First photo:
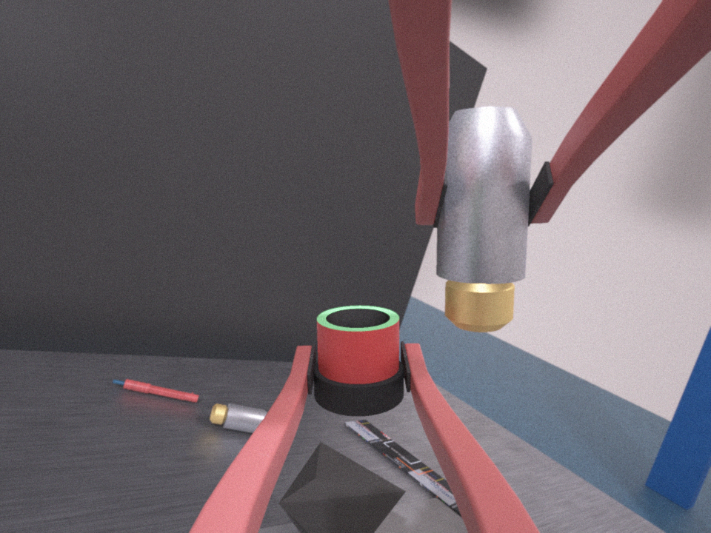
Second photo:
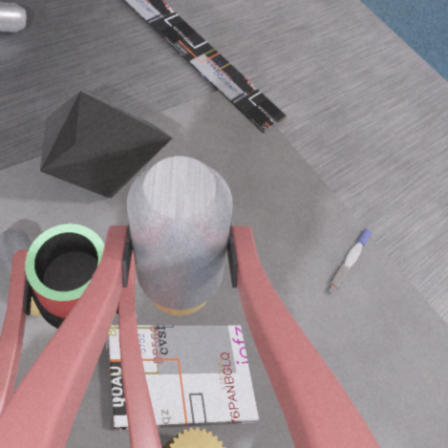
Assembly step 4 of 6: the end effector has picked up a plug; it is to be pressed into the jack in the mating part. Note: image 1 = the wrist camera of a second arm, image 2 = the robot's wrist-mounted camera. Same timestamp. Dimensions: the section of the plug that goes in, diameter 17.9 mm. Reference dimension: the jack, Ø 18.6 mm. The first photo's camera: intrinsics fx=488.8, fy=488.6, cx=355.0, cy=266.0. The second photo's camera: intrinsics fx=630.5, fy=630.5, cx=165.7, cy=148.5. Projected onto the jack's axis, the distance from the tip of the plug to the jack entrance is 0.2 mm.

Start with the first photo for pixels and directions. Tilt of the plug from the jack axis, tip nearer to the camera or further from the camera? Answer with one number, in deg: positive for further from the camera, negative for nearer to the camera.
-1
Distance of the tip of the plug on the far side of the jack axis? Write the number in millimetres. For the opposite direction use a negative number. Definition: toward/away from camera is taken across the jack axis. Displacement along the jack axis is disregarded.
-4.5
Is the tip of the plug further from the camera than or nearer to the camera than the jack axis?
Nearer
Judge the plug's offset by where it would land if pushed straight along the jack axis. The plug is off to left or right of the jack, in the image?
Right
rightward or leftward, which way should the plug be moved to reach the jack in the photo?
leftward
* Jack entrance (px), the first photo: (357, 317)
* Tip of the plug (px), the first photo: (478, 324)
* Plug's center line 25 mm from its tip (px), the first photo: (481, 233)
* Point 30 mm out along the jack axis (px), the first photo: (356, 213)
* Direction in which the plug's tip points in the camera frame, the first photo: [0.02, 0.98, 0.19]
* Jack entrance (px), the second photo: (66, 261)
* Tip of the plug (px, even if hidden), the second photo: (179, 287)
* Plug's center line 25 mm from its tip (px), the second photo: (179, 249)
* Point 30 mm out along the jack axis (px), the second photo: (48, 212)
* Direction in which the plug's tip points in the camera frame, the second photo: [0.02, 0.56, 0.83]
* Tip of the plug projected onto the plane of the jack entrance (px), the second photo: (179, 287)
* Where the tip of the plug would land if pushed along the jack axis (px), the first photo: (478, 325)
